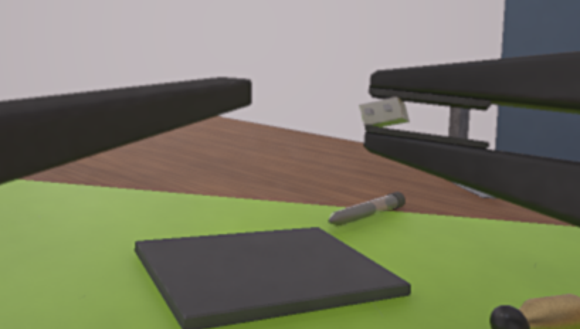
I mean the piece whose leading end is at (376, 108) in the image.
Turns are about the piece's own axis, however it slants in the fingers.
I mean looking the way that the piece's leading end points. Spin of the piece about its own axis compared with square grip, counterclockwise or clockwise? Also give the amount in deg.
Clockwise, 18°

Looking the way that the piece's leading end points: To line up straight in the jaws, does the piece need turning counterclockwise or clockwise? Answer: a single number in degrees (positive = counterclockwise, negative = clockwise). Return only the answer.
18

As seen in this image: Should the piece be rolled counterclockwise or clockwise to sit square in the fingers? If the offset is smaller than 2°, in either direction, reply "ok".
Clockwise
